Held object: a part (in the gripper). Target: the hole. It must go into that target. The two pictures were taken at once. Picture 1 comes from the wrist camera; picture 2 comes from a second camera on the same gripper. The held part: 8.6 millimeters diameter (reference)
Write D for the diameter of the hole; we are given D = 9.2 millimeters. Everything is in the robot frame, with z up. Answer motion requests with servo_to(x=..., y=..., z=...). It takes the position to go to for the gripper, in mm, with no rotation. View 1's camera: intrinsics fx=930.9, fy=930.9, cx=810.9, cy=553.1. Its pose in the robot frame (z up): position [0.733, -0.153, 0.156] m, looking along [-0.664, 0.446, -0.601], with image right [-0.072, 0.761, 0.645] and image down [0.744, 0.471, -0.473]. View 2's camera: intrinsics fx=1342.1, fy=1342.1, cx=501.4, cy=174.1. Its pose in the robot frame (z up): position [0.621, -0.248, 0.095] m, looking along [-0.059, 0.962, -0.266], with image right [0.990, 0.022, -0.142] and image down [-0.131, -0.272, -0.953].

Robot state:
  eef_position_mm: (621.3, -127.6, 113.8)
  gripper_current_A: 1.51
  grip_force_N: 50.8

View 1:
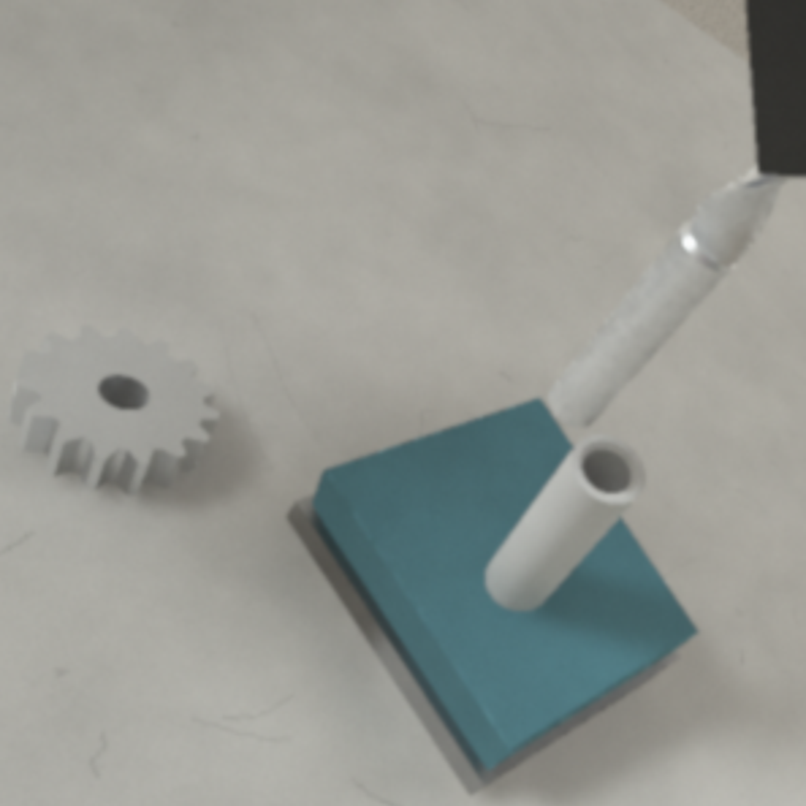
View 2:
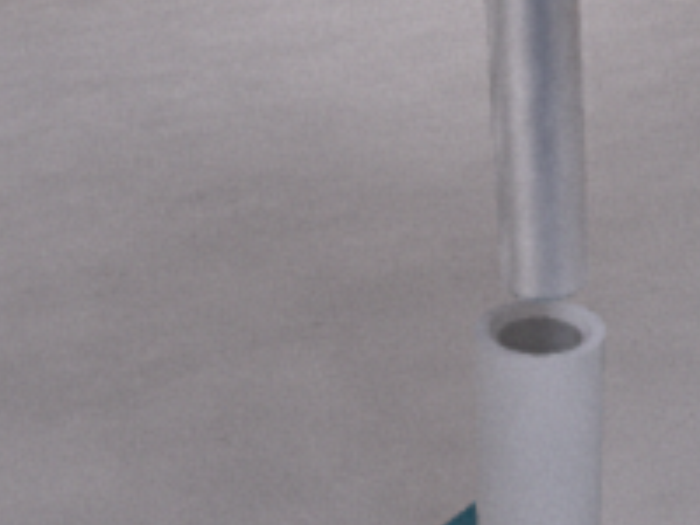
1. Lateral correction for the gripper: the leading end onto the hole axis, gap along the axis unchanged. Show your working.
Now at (621.3, -127.6, 113.8)
Move by (-0.3, 11.4, 1.2)
x: 621.3 - 0.3 = 621.0
y: -127.6 + 11.4 = -116.2
z: 113.8 + 1.2 = 115.0
Final answer: servo_to(x=621.0, y=-116.2, z=115.0)
